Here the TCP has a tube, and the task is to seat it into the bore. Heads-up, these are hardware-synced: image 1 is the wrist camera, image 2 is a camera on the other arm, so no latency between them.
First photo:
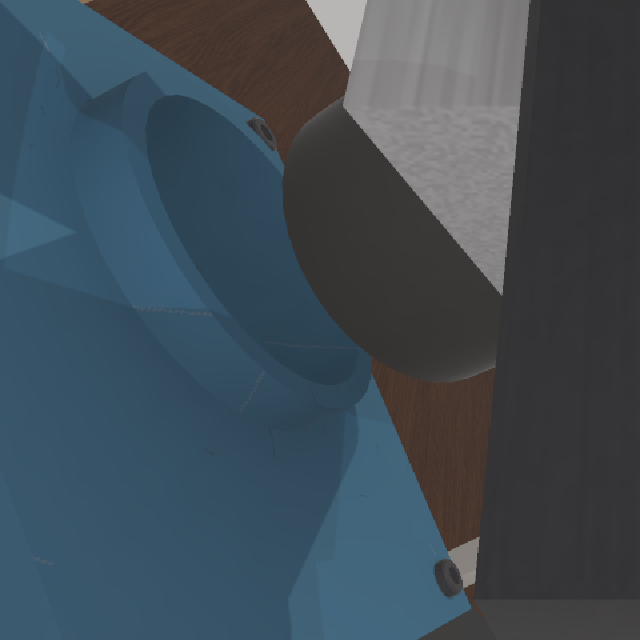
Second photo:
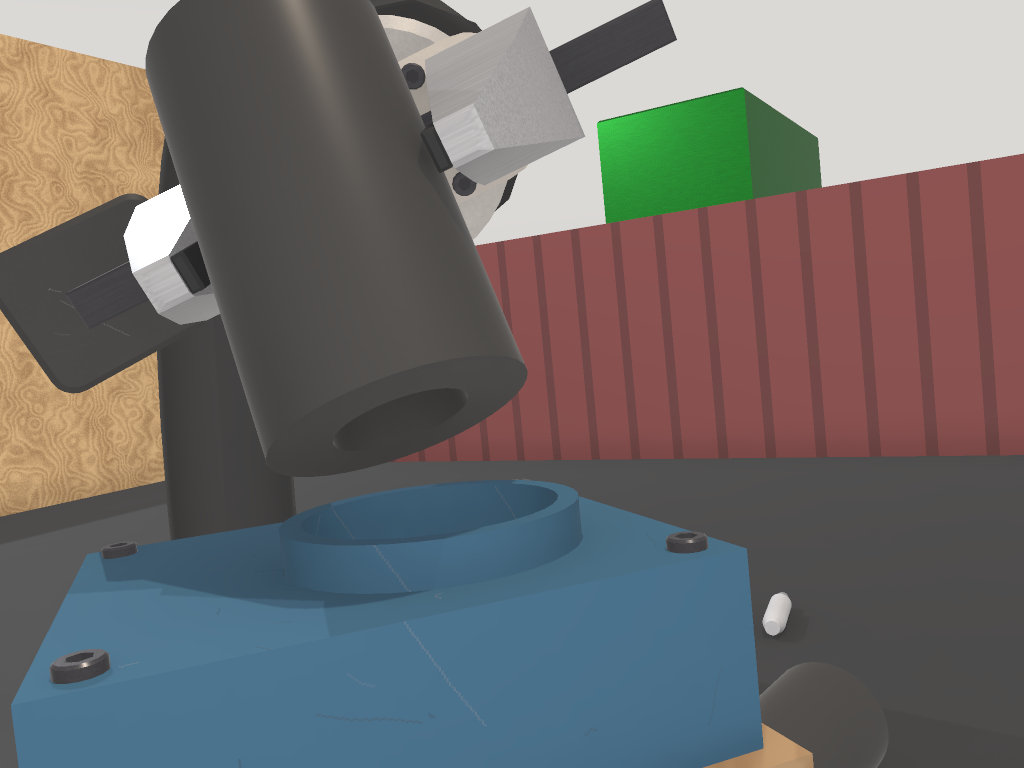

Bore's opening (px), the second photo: (431, 507)
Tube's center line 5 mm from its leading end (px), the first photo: (439, 228)
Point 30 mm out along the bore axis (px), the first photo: (485, 129)
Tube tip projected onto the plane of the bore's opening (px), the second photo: (412, 522)
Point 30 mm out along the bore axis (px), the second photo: (410, 306)
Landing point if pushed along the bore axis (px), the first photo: (316, 291)
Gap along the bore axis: 14.1 mm
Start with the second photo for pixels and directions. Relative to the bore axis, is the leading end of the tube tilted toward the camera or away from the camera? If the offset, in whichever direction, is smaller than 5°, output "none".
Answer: Toward
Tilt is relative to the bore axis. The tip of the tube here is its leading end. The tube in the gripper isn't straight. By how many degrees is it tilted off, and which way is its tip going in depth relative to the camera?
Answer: 22°, tip toward the camera
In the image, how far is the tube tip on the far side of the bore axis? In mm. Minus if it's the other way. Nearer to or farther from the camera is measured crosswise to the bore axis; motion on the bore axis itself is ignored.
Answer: -9.3
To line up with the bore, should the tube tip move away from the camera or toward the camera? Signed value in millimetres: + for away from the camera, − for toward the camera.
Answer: 9.3
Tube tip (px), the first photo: (411, 242)
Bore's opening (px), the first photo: (266, 243)
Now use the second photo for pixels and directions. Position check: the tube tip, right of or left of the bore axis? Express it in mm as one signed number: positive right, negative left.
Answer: -2.9
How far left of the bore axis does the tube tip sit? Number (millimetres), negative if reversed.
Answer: 2.9
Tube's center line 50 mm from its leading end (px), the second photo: (294, 129)
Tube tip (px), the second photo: (401, 420)
